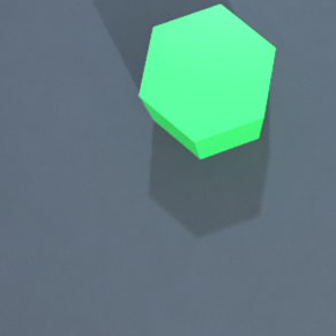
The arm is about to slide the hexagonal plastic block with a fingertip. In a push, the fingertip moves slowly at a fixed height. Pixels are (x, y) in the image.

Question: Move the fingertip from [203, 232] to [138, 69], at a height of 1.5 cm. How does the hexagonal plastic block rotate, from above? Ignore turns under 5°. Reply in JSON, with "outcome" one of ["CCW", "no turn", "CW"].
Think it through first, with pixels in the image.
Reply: In the image, it goes mostly up.
The center of mass is at [209, 86]. Projected to the push's height, it's at [210, 90].
The push's line passes left of the center of mass.
Pushing up, left of the center of mass, turns it clockwise.
Answer: {"outcome": "CW"}
